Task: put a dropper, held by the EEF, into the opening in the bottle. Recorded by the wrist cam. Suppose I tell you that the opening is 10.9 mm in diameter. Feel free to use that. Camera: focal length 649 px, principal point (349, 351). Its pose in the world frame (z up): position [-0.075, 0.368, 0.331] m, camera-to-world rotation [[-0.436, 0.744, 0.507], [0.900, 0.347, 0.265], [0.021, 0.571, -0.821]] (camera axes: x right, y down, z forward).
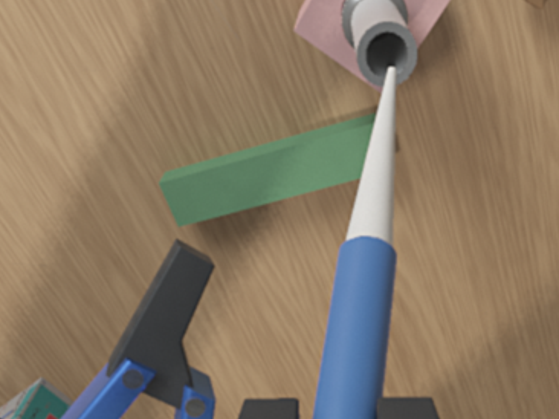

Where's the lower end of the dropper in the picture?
(392, 70)
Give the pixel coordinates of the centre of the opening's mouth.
(386, 55)
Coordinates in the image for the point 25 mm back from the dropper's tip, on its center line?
(382, 147)
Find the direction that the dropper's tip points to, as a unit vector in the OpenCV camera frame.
[0.12, -0.87, 0.48]
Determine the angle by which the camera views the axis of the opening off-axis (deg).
11.1°
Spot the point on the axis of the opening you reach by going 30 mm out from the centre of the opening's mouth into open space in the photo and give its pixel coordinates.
(396, 82)
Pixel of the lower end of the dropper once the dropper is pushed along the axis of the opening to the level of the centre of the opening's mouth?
(386, 55)
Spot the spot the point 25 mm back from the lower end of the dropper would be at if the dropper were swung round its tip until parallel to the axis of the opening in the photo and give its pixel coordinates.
(401, 97)
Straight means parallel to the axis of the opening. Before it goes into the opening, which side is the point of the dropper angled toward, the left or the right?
It's angled toward the right.
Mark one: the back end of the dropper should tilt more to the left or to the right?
right
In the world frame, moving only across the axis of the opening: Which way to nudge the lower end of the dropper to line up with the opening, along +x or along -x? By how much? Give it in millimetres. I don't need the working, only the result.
0.0 mm
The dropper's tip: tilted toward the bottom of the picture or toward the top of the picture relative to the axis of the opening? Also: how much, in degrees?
Up, 25.9°
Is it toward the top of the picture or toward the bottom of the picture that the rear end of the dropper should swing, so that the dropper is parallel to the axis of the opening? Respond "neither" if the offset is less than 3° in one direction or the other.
Up
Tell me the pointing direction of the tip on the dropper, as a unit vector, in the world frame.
[-0.45, -0.07, -0.89]
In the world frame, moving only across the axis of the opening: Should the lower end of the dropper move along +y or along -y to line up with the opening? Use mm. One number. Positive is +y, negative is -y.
0.0
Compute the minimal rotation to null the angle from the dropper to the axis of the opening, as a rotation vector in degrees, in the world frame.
[4, -27, 0]
